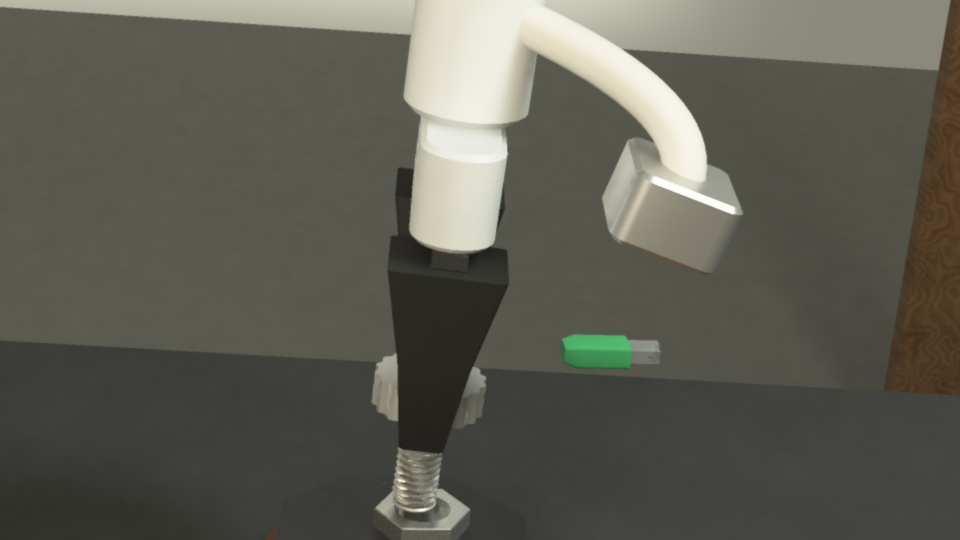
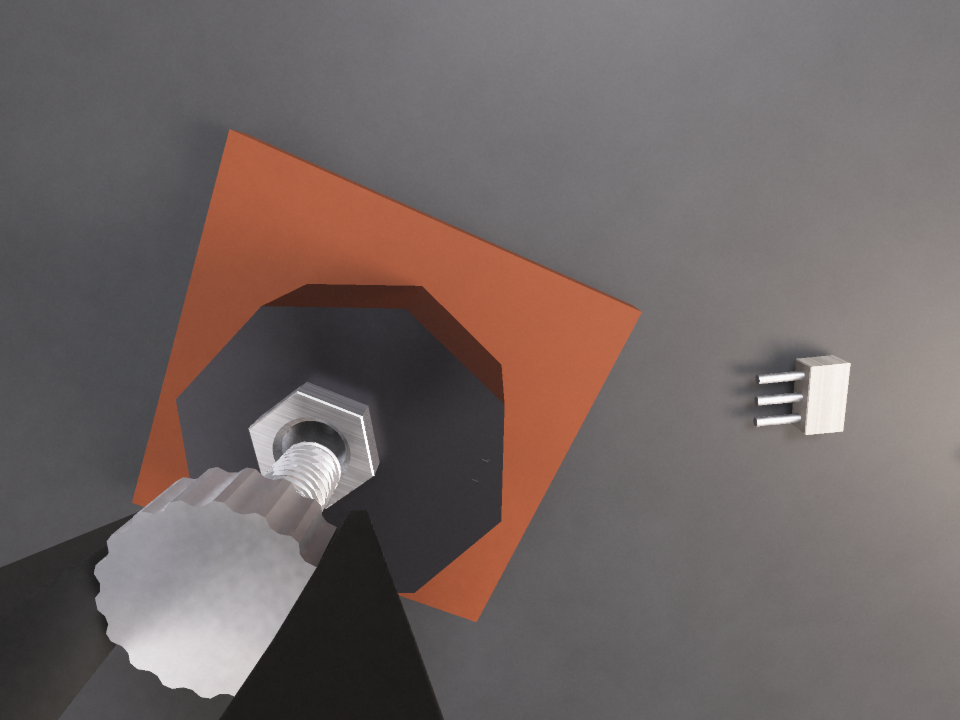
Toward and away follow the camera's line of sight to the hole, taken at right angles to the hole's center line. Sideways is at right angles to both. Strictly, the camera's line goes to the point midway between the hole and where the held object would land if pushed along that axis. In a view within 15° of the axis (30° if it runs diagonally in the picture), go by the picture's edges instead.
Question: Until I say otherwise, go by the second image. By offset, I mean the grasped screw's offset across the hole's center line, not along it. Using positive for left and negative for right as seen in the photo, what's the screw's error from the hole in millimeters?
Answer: -2.2 mm
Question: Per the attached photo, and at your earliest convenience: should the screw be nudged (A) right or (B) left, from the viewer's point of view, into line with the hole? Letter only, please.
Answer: B
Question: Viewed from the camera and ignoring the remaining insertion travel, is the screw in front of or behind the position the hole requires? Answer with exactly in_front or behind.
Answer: behind
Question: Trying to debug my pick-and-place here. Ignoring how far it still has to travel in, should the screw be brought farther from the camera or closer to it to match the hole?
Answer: Closer
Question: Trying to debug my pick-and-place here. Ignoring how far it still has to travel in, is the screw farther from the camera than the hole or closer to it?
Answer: Farther
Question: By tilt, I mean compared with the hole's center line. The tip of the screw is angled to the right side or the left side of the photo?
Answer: It is angled to the right side.
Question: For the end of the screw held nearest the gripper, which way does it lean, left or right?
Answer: left
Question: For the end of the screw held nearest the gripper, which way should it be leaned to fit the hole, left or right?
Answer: right
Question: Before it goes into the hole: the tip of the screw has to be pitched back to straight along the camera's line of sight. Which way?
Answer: Toward the lens
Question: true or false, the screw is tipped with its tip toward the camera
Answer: false
